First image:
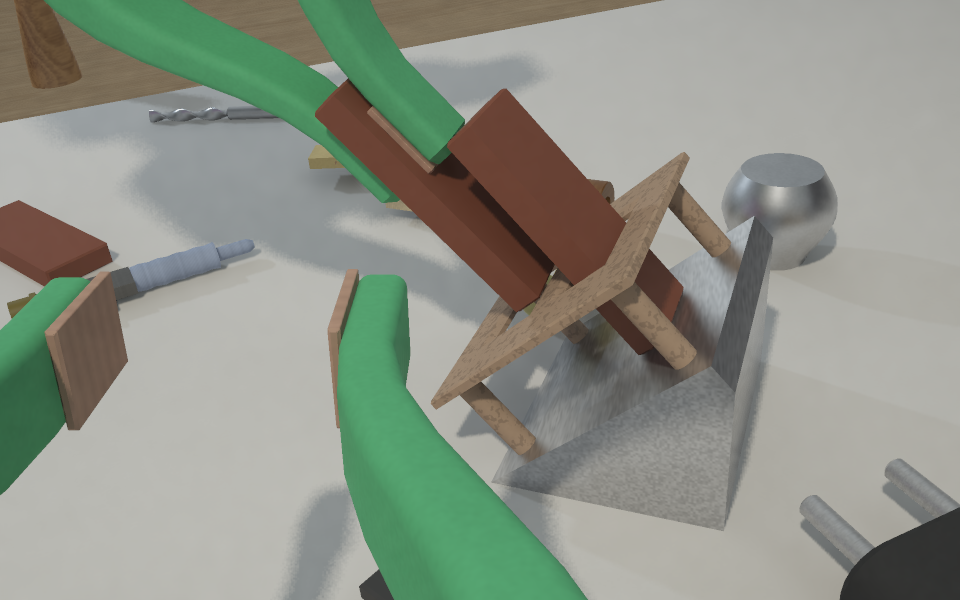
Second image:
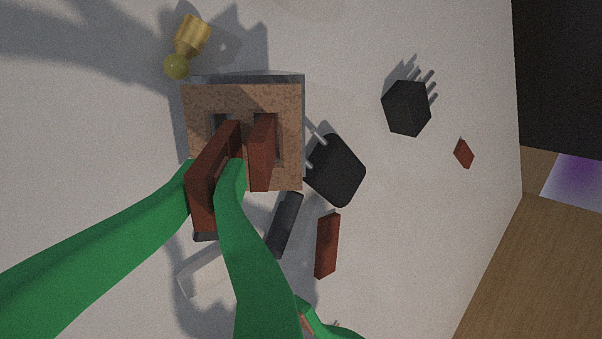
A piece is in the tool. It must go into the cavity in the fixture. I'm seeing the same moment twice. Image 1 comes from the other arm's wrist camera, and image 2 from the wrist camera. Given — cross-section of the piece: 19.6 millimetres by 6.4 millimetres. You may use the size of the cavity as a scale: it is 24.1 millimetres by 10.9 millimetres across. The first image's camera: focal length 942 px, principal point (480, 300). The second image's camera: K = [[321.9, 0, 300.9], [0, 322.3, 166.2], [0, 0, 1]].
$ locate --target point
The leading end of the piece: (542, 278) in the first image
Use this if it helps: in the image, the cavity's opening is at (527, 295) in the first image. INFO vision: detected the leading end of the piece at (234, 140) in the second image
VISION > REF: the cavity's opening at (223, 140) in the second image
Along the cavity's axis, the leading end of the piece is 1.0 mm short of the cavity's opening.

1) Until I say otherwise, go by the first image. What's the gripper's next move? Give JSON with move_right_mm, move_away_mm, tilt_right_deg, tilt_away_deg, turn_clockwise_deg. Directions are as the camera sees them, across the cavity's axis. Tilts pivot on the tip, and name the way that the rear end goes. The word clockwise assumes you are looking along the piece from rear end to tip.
{"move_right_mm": -4.5, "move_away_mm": 3.0, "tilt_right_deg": 2, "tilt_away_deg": 3, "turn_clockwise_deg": 0}
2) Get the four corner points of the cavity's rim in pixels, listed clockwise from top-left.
(527, 278), (562, 253), (526, 314), (489, 338)
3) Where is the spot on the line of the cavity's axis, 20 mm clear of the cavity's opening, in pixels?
(461, 224)
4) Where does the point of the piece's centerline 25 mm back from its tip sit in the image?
(455, 192)
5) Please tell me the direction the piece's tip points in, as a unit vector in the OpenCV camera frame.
[0.70, 0.68, 0.22]
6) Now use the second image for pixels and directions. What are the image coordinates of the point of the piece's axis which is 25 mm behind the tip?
(222, 163)
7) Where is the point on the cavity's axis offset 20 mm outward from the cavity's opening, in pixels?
(211, 154)
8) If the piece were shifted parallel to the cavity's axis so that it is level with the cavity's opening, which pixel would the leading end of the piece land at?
(235, 139)
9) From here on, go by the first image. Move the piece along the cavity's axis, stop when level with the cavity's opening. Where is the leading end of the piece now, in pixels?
(545, 282)
